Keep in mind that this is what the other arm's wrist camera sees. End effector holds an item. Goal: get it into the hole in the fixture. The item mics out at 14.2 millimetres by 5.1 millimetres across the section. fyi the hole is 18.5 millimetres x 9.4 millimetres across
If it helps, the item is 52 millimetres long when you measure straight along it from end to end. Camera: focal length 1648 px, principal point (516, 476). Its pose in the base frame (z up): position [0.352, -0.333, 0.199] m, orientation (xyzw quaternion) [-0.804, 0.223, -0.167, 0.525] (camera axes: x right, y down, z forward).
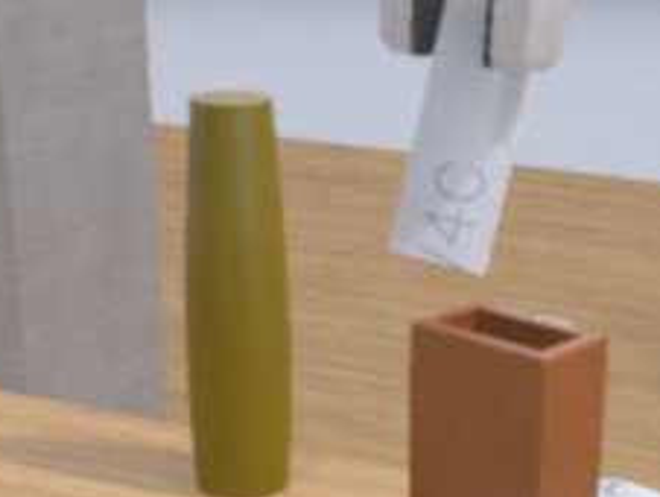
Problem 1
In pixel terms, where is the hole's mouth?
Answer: (508, 328)
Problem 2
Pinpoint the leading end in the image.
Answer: (436, 263)
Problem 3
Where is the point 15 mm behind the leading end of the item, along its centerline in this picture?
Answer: (460, 163)
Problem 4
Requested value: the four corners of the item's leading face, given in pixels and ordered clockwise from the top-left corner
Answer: (387, 251), (392, 252), (484, 275), (481, 274)
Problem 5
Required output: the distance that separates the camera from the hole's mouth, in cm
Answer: 22.9 cm
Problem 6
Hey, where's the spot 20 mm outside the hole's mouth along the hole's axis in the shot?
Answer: (513, 185)
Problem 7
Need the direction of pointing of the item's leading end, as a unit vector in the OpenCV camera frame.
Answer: [-0.24, 0.96, 0.12]
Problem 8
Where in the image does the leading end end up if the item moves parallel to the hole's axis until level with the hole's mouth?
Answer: (436, 286)
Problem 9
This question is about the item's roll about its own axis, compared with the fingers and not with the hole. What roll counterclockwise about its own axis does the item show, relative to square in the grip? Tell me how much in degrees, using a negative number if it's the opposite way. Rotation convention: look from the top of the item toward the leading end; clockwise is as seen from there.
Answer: 31
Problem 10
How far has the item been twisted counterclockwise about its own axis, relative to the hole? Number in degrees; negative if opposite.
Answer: 31
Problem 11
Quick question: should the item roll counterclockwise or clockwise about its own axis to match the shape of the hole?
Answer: clockwise
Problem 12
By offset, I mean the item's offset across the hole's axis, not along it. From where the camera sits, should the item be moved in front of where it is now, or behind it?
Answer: in front
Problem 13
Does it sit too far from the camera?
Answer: Yes.
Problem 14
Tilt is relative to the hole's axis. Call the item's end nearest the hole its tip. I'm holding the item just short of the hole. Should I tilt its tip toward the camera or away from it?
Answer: Away from the camera.
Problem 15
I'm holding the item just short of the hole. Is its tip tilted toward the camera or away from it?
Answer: Toward the camera.
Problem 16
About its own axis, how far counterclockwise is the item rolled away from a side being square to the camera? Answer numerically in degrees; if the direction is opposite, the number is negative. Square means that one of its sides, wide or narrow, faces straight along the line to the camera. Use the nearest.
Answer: -7
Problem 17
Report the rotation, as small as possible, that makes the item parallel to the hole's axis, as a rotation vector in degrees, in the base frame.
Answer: [7, -19, 0]
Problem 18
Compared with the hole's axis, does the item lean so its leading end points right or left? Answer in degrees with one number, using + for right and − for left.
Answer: -12
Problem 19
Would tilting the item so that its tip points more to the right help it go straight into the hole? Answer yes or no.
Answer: yes
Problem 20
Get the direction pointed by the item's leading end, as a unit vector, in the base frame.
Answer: [-0.32, -0.11, -0.94]
